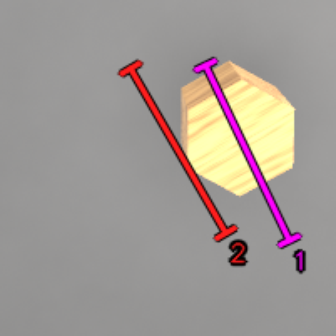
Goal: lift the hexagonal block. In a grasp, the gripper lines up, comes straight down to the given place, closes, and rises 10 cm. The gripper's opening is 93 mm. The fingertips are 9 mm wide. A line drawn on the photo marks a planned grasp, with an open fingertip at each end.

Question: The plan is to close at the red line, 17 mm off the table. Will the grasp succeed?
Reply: No
